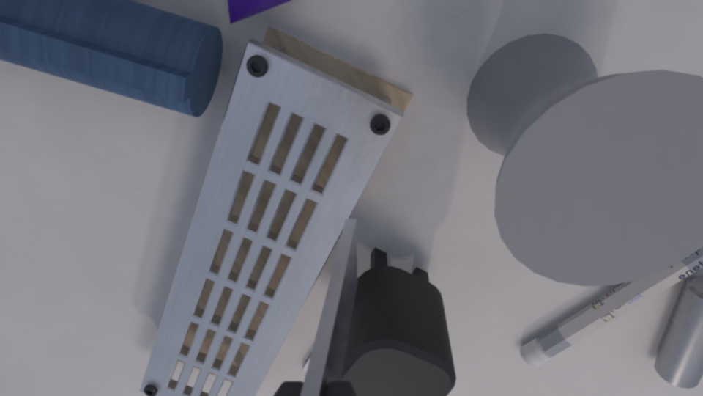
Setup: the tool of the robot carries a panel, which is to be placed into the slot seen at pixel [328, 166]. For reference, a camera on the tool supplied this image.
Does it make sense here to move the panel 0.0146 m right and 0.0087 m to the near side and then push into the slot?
Not yet. That move goes the wrong way. Turn the panel 25° clockwise, as seen from its tail end. Shift the panel 0.0146 m left and 0.0087 m to the near side. Then slide it straight in.
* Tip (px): (351, 251)
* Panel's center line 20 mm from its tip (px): (342, 297)
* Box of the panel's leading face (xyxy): [345, 218, 357, 282]
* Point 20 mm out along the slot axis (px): (317, 193)
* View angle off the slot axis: 26°
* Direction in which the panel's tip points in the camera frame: [0.12, -0.47, 0.88]
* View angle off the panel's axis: 36°
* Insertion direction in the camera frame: [0.12, -0.47, 0.88]
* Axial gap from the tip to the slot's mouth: 0.0317 m
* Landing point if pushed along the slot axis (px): (362, 199)
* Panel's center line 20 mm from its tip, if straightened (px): (342, 297)
